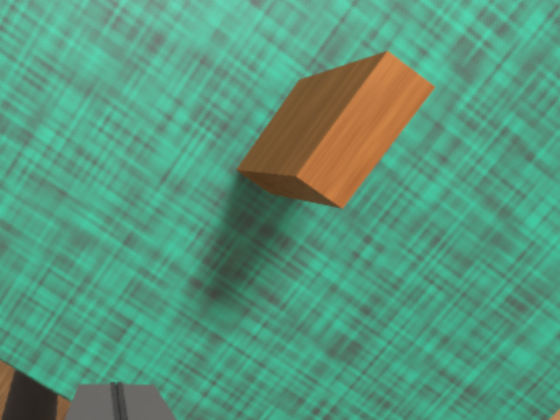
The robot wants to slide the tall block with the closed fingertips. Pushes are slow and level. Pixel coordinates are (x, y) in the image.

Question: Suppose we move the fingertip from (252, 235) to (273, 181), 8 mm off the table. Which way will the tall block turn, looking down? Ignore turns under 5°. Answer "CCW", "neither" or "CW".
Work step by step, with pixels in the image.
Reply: In the image, it goes mostly up.
The center of mass is at (317, 135). Projected to the push's height, it's at (290, 137).
The push's line passes through the center of mass.
Pushing up, through the center of mass, slides it with almost no turn.
Answer: neither
